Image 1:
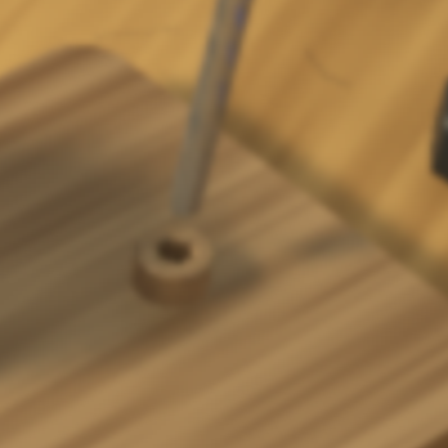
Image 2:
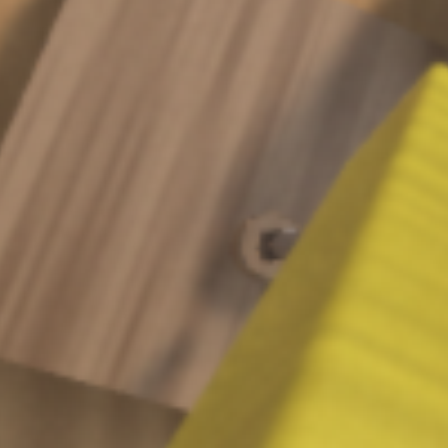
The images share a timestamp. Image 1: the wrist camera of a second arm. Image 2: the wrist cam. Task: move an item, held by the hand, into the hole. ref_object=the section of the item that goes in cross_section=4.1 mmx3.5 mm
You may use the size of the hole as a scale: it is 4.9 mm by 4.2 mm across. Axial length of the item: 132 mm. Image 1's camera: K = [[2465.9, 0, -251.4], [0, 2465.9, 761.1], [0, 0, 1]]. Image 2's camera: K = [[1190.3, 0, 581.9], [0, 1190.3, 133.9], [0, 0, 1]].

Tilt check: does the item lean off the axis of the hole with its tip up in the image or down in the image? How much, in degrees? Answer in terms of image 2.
Can't tell exactly from this view: somewhere between 18.0° up and 10.0° down. A closer look or another angle would help.

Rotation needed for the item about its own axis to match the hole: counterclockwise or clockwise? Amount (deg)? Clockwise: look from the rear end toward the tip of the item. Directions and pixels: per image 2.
Can't tell exactly from this view: probably between 20.0° clockwise and 18.0° counterclockwise. A closer look or another angle would help.

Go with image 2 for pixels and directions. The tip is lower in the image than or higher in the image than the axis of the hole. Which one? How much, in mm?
0.0 mm
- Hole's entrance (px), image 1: (175, 249)
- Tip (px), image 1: (184, 208)
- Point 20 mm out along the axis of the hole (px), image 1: (202, 116)
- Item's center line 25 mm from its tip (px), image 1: (227, 28)
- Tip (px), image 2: (284, 244)
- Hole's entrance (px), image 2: (272, 246)
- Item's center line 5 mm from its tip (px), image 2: (293, 244)
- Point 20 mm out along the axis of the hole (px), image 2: (312, 240)
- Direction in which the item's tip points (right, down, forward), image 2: [-0.47, 0.07, 0.88]
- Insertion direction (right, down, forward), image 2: [-0.48, 0.12, 0.87]
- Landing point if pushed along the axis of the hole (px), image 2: (272, 246)
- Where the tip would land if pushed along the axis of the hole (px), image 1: (175, 249)

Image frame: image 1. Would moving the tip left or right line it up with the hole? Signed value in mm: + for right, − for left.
-0.1

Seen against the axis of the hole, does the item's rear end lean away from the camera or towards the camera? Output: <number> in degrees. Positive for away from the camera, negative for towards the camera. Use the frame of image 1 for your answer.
2.8
